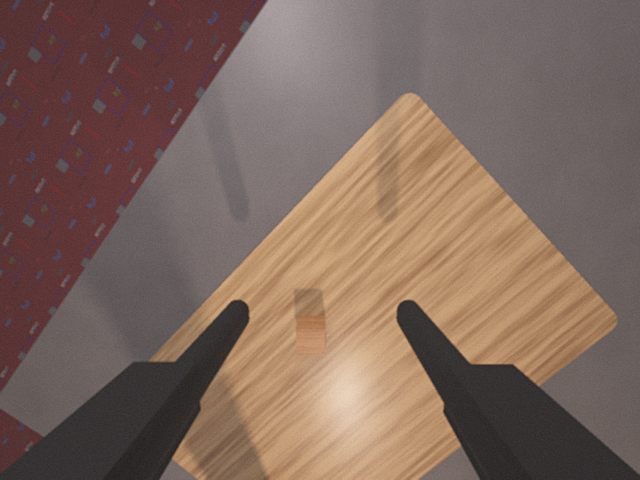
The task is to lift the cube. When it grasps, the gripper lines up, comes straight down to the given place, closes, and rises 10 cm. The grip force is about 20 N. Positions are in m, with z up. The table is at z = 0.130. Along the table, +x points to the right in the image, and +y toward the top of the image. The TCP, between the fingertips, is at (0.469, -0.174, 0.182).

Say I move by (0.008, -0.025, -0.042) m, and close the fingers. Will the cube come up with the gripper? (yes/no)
no

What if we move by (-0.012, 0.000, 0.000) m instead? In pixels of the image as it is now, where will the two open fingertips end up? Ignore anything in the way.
(231, 313) and (377, 313)

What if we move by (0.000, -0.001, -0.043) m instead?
(266, 289) and (380, 289)

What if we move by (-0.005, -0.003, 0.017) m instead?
(232, 331) and (394, 331)

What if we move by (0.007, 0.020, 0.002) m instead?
(259, 284) and (411, 283)

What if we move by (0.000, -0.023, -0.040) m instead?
(266, 317) and (380, 317)

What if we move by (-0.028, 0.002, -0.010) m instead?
(213, 302) and (349, 302)

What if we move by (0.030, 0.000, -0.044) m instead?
(303, 288) and (418, 288)

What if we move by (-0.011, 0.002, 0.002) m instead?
(231, 311) and (378, 311)
